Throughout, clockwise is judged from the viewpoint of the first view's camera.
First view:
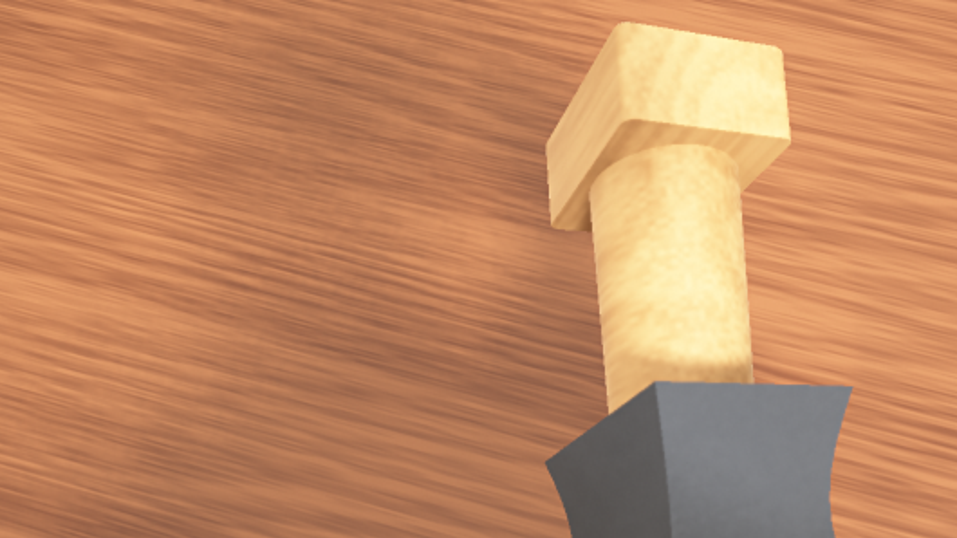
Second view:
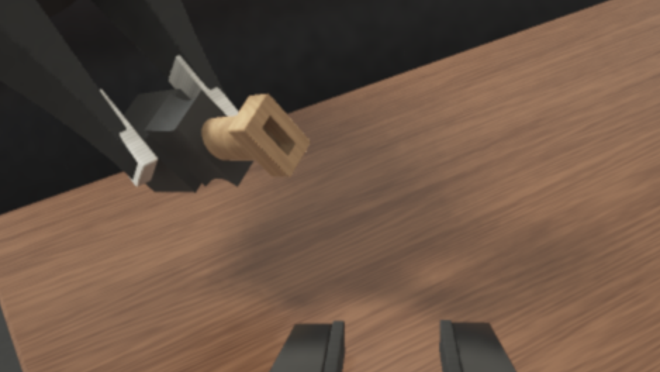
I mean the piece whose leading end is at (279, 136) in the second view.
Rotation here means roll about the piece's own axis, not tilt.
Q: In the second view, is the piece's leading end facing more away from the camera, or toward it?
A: toward
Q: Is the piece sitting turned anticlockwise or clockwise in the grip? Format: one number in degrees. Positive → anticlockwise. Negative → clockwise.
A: -26
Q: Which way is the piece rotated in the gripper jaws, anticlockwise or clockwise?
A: clockwise
